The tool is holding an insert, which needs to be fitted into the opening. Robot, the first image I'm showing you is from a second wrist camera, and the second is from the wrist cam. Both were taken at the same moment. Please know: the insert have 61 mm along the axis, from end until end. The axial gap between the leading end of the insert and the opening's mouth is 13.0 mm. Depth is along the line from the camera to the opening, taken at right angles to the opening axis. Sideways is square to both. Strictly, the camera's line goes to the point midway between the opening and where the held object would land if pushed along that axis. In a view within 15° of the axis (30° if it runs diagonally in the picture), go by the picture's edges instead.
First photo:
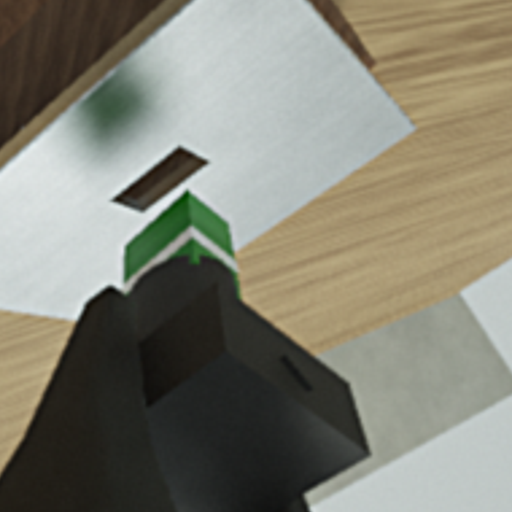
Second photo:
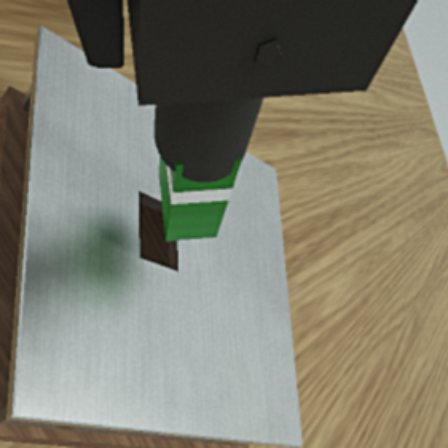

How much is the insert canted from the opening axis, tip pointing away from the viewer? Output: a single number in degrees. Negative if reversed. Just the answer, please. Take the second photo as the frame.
24

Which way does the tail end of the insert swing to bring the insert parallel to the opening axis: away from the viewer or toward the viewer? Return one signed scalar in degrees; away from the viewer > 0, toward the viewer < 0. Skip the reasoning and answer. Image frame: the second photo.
24

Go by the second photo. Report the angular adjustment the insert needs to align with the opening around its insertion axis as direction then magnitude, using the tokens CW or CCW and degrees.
CW 5

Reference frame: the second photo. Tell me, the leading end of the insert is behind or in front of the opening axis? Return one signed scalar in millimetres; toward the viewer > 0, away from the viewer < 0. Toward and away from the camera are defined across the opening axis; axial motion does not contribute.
2

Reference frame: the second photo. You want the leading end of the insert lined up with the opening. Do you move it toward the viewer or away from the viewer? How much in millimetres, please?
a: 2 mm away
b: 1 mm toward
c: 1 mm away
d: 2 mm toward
a

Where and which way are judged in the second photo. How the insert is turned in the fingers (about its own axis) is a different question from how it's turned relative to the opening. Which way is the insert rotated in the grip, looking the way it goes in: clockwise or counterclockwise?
counterclockwise

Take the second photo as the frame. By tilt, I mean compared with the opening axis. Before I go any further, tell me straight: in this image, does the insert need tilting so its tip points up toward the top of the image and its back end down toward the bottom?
Yes

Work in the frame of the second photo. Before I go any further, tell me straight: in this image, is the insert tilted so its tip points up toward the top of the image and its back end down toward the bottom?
No

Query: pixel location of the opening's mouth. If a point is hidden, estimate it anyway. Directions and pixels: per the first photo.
(160, 181)

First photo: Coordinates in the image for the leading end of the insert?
(175, 232)

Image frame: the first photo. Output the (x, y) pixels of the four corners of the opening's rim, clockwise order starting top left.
(108, 200), (179, 144), (211, 162), (142, 213)

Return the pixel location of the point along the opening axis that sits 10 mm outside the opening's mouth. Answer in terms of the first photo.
(178, 219)

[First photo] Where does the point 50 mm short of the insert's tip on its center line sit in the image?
(188, 418)

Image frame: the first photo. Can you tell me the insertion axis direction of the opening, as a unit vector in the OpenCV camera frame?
[-0.36, -0.84, 0.41]

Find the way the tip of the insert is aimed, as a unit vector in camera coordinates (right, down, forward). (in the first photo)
[0.01, -0.61, 0.80]

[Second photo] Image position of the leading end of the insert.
(186, 207)

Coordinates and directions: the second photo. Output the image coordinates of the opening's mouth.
(159, 231)

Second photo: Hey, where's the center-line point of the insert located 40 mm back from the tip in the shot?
(219, 36)

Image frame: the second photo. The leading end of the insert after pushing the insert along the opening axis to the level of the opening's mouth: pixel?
(154, 233)

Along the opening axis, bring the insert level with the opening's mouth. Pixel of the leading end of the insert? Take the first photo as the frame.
(152, 182)
